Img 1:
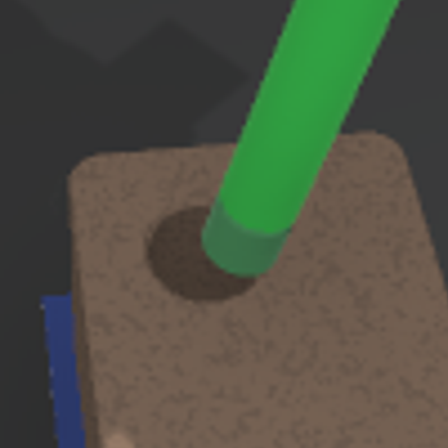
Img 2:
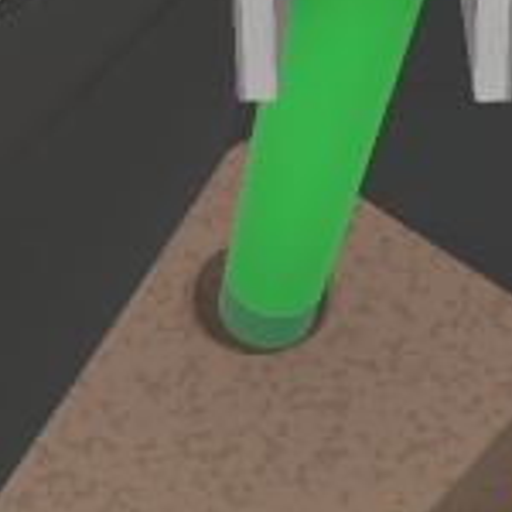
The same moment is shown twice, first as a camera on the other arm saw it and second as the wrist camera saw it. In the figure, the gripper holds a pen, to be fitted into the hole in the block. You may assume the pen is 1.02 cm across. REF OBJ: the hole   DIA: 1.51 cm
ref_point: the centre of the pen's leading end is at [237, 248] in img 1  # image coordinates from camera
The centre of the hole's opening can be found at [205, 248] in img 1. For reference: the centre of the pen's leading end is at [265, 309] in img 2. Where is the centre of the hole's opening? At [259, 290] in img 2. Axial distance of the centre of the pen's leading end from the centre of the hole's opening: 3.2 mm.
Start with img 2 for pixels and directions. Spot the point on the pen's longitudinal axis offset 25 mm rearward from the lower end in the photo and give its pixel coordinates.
[296, 197]
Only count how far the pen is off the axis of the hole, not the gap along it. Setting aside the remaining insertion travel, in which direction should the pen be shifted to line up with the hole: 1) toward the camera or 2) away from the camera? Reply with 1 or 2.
2
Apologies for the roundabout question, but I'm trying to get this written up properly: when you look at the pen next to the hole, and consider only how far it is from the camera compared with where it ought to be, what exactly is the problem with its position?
It's too close to the camera
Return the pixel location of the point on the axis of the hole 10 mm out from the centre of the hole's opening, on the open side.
[252, 242]
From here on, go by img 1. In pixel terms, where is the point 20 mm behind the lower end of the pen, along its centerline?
[283, 145]
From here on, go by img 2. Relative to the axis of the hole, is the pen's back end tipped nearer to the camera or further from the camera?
nearer
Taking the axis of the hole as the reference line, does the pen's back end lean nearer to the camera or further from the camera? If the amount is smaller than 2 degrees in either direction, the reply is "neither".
nearer
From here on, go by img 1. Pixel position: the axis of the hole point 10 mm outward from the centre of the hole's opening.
[211, 204]
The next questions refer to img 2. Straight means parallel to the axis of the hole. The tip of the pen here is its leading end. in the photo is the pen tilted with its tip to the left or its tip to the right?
left
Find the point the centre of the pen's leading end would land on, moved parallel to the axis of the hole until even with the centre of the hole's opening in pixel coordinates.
[267, 323]
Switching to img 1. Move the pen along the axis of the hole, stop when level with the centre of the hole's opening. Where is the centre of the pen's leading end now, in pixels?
[235, 262]
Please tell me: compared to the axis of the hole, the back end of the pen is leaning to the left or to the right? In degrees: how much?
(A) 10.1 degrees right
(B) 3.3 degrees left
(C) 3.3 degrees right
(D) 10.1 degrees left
A
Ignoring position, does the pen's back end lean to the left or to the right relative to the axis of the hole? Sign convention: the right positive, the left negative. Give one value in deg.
10.1
